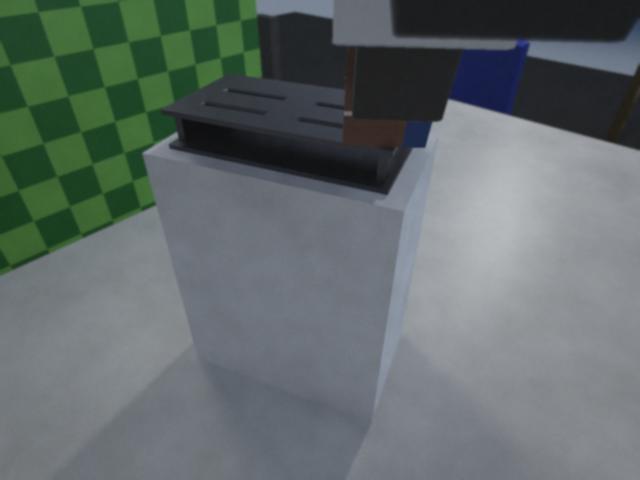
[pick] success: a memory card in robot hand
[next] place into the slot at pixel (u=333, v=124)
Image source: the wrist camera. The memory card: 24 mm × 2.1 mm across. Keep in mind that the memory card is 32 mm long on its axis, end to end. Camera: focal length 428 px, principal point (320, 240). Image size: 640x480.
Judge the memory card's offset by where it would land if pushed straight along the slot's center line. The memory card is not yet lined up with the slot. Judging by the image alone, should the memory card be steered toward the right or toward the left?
Toward the left
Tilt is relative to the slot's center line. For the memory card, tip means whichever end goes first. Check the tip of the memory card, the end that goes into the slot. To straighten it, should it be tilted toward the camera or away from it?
Toward the camera
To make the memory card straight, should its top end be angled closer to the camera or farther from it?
It should be angled farther from the camera.
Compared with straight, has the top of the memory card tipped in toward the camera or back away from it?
It has tipped 19 degrees in toward the camera.
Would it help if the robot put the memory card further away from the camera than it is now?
Yes
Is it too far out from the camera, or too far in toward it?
Too far in toward the camera, 14 mm.
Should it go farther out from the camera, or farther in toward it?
Farther out from the camera, 14 mm.
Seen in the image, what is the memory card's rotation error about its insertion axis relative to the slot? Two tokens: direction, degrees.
anticlockwise 19
